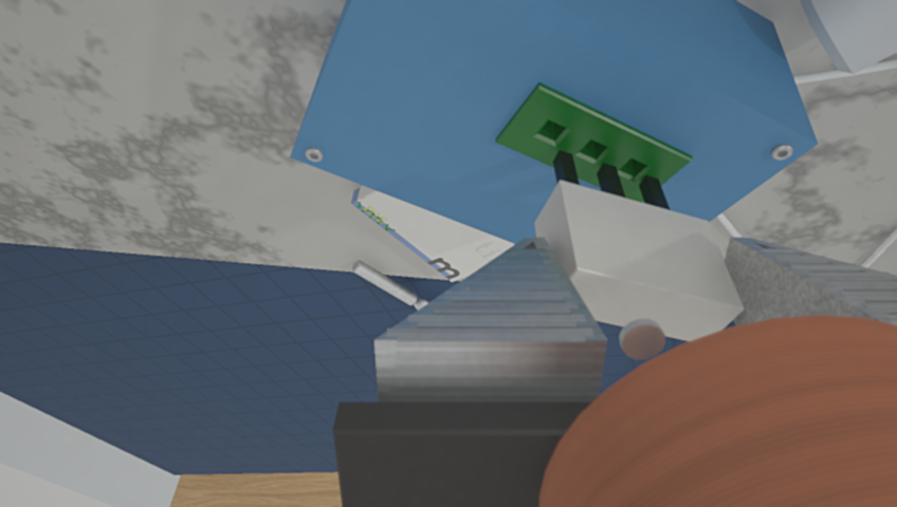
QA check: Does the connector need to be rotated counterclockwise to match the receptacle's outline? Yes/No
No
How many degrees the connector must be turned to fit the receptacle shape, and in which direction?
8° clockwise
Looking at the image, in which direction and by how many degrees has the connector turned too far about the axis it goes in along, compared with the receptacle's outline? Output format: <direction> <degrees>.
counterclockwise 8
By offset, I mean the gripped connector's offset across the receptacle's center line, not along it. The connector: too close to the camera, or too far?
Too far
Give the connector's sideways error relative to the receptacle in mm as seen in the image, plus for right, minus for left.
+2.7 mm
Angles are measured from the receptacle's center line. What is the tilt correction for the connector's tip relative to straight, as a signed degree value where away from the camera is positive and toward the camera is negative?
-6°
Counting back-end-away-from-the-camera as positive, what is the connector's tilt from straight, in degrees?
-6 degrees
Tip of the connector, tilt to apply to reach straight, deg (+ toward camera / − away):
6°
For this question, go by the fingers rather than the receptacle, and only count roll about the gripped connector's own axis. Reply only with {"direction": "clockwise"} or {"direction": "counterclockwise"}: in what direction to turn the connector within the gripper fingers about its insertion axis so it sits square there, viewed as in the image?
{"direction": "counterclockwise"}
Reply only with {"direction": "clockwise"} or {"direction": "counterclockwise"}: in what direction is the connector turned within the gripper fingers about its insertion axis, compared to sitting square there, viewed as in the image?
{"direction": "clockwise"}
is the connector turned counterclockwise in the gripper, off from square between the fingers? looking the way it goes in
no
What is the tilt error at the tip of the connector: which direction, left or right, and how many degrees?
Left, 7°
